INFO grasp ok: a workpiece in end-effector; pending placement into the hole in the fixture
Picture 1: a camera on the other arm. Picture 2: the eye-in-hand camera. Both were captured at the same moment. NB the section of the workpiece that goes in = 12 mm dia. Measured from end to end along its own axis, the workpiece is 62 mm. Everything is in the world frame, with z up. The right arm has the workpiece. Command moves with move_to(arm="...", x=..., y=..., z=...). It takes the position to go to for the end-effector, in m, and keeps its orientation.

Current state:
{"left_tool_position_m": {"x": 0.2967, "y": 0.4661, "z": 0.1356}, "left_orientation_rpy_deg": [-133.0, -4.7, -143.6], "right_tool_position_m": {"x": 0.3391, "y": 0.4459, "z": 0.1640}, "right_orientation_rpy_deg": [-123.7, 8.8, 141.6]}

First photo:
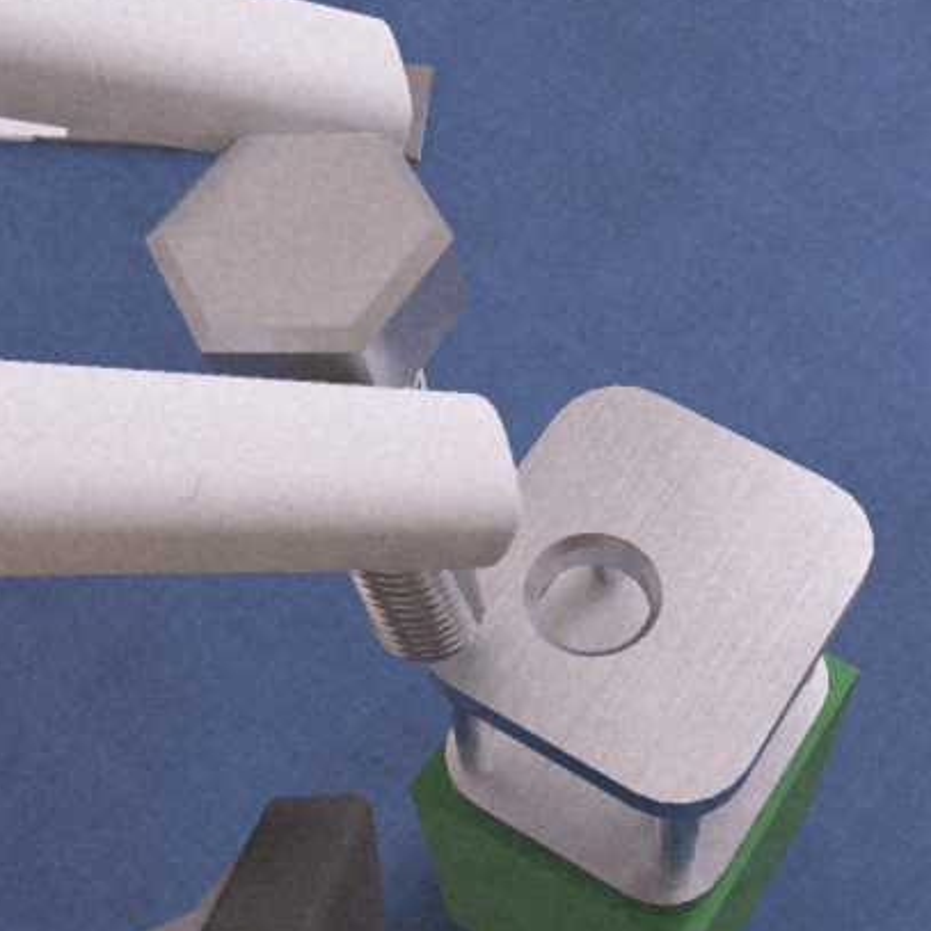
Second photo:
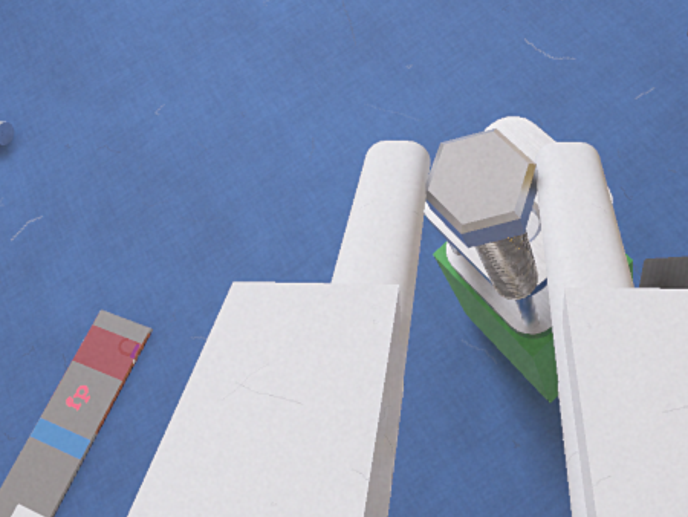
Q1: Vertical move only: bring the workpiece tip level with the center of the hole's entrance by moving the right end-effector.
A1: move_to(arm="right", x=0.3391, y=0.4459, z=0.1584)
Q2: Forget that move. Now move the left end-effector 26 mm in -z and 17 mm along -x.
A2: move_to(arm="left", x=0.2797, y=0.4661, z=0.1096)
